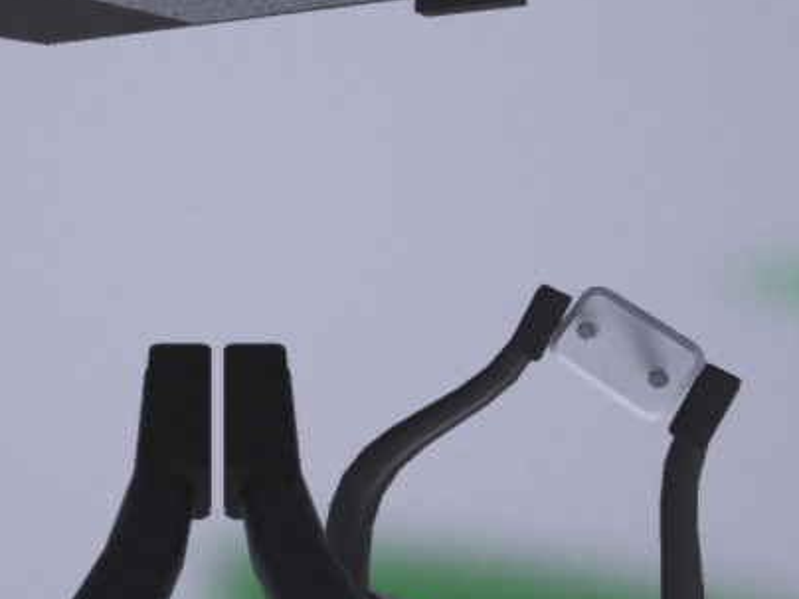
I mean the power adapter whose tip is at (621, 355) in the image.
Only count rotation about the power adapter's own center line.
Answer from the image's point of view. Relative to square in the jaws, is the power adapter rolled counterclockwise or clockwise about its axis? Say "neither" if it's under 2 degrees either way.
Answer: Clockwise

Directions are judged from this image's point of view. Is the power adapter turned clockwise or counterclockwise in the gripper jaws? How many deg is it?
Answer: Clockwise, 8 degrees

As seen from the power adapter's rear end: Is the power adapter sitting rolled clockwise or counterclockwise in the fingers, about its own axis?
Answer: Counterclockwise

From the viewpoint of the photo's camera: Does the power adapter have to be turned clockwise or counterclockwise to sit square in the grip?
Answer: Counterclockwise

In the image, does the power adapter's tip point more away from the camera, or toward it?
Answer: Toward
